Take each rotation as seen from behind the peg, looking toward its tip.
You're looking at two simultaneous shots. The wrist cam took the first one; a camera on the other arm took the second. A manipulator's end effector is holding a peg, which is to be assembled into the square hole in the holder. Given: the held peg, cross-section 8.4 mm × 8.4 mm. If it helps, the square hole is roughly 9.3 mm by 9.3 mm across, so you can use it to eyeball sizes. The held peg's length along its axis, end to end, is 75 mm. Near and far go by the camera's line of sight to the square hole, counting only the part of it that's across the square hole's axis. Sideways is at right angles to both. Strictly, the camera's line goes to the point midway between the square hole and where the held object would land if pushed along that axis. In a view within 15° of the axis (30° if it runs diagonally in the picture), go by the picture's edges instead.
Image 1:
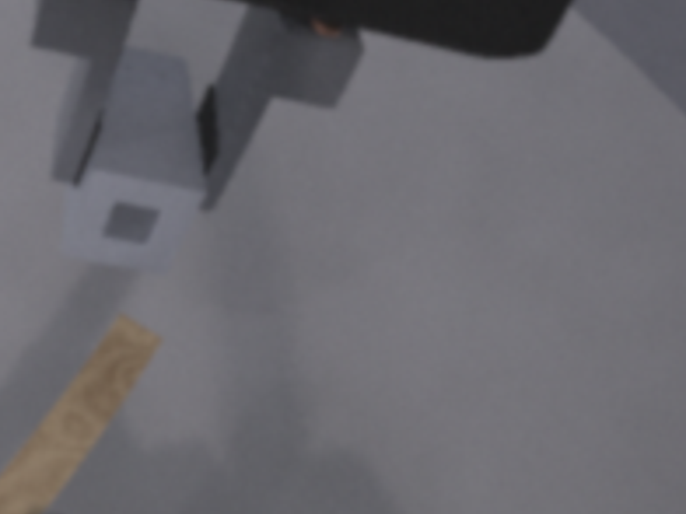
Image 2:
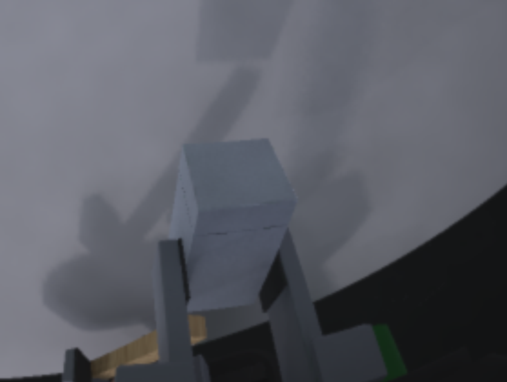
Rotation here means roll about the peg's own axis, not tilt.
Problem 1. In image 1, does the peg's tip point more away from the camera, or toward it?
Away
